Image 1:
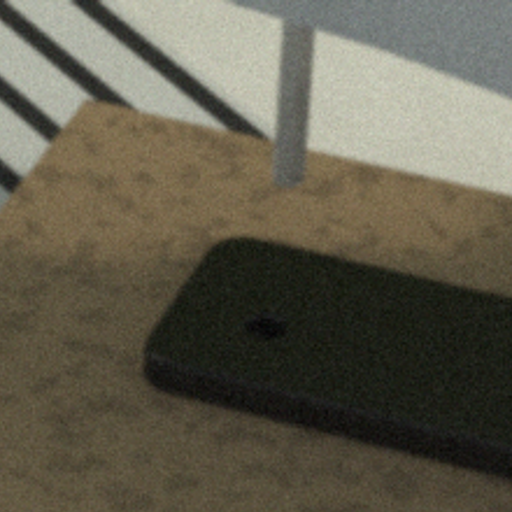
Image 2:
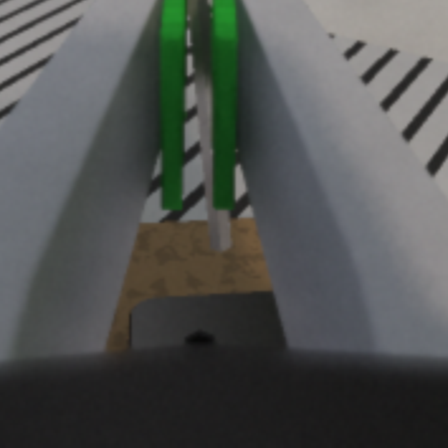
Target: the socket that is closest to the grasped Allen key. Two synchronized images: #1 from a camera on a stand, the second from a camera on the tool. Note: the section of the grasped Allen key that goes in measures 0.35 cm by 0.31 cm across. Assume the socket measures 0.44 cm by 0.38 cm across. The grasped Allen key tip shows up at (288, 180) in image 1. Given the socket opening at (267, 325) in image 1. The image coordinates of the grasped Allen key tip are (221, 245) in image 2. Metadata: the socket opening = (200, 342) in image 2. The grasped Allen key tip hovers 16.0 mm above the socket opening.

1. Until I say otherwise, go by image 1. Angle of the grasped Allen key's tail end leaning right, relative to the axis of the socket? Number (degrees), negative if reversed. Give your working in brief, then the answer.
Tip at (288, 180)
10 mm back along its center line: (293, 99)
If it were straight, that would be at (296, 94)
The difference has a component of 2.6 px left
At about 10.03 px/mm, that's 2.6 / 10.03 = 0.3 mm
Its tail end leans asin(0.3 / 10) = 2° that way, so its tip points right
Answer: -2
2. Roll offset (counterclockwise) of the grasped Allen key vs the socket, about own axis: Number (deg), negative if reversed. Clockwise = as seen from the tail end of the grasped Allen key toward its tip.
-4
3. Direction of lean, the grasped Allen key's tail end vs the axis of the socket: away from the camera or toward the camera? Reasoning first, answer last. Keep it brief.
Tip at (288, 180)
10 mm back along its center line: (293, 99)
If it were straight, that would be at (296, 94)
The difference has a component of 4.8 px toward the camera
At about 5.18 px/mm, that's 4.8 / 5.18 = 0.9 mm
Its tail end leans asin(0.9 / 10) = 5° that way, so its tip points away from the camera
Answer: Toward
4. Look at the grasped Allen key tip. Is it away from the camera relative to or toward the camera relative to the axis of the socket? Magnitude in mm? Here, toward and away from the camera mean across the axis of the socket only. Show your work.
Image 1: tip at (288, 180), socket at (267, 325)
Image 2: tip at (221, 245), socket at (200, 342)
Let g be the gap along the axis, d the offset away from image 1's camera, and s the offset to the right in image 1
s ≈ 0.6 mm
In image 1 it looks 14.9 mm out along the axis: 0.83 g + 0.56 d = 14.9
In image 2 it looks 2.9 mm across the axis (right is positive): 0.94 d + 0.35 s = 2.9
Solving: g = 16.0 mm, d = 2.9 mm
Answer: Away, 2.9 mm
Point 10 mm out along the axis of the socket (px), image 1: (275, 244)
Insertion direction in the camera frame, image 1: [0.03, 0.74, 0.67]
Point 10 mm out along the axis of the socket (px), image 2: (200, 283)
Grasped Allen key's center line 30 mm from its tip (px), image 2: (203, 56)
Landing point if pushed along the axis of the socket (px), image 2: (219, 340)
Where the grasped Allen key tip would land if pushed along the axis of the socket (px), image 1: (275, 310)
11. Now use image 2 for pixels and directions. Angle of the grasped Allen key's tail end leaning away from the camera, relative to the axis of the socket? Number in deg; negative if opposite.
-1
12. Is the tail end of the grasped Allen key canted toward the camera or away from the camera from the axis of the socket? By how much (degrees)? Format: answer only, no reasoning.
Toward, 1°
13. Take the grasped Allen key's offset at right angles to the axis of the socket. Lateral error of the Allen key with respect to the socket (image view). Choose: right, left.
Right
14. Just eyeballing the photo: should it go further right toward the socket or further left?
It should go further left.
